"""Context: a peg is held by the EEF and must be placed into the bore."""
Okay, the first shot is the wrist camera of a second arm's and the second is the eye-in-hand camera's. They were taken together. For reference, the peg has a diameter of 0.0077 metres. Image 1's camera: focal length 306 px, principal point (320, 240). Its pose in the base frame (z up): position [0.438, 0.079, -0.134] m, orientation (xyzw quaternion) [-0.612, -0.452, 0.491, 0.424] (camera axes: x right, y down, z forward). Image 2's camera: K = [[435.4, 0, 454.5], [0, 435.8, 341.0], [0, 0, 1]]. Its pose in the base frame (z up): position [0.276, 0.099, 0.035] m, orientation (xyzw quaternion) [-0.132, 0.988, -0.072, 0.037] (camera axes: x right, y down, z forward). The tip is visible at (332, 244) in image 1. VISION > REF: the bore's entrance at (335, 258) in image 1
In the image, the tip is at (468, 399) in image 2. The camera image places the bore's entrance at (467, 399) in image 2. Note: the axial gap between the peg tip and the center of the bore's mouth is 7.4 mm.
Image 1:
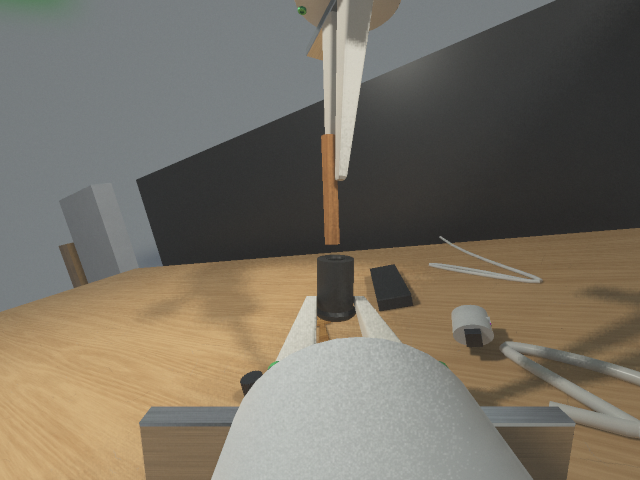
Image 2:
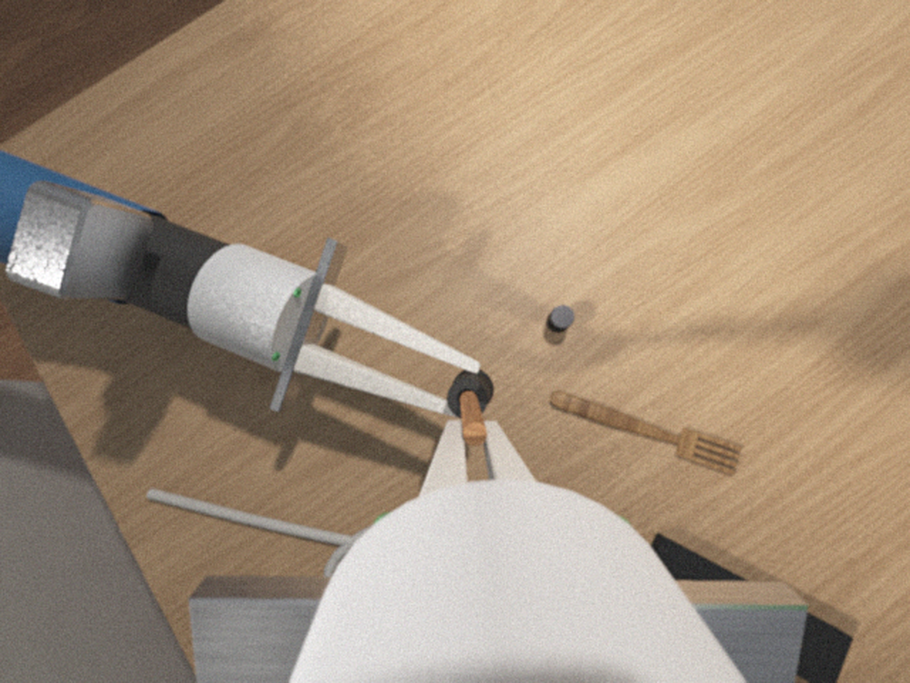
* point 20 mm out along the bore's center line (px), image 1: (335, 220)
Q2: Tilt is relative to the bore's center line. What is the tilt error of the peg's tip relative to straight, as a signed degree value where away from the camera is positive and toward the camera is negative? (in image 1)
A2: -8°
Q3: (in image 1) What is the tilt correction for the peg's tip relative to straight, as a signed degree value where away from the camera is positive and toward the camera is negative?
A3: +8°
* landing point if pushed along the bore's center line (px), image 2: (470, 396)
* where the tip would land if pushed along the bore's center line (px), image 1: (332, 258)
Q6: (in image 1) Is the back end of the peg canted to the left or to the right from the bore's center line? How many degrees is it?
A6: 2 degrees left
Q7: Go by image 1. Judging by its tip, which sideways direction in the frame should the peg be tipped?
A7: Left
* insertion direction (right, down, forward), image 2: [0.13, -0.05, 0.99]
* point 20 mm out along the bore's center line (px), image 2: (462, 407)
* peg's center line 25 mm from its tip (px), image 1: (330, 196)
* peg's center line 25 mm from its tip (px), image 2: (471, 412)
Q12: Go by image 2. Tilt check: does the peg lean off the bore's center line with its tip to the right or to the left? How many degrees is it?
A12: 8 degrees left
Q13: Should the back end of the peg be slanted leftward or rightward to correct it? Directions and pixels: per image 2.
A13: It should be slanted leftward.
